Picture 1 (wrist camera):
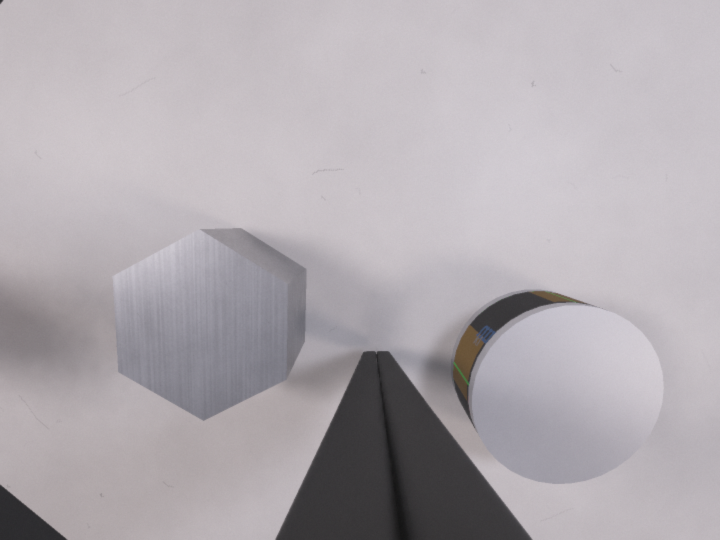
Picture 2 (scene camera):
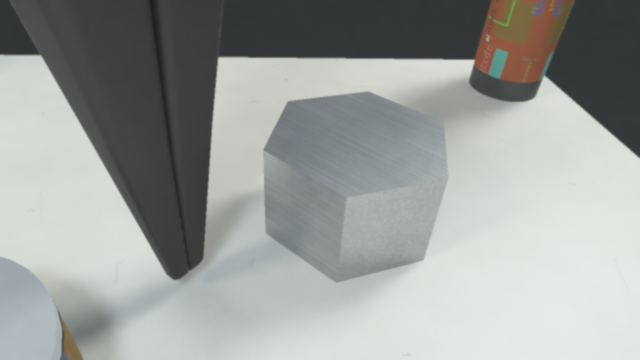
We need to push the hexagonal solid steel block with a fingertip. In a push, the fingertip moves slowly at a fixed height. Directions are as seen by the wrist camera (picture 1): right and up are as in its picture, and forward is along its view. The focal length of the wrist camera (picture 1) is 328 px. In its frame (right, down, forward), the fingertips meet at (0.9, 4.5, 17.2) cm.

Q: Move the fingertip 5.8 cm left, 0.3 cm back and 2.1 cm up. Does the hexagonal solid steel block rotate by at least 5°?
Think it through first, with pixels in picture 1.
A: The push goes from (376, 355) to (264, 315).
In picture 1, it goes mostly left.
The center of mass is at (224, 314). Projected to the push's height, it's at (235, 306).
The push's line passes through the center of mass.
Pushing left, through the center of mass, slides it with almost no turn.
Answer: No.

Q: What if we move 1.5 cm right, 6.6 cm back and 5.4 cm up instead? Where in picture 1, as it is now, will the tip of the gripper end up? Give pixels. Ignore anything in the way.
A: (431, 240)

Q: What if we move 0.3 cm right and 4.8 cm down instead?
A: (381, 447)
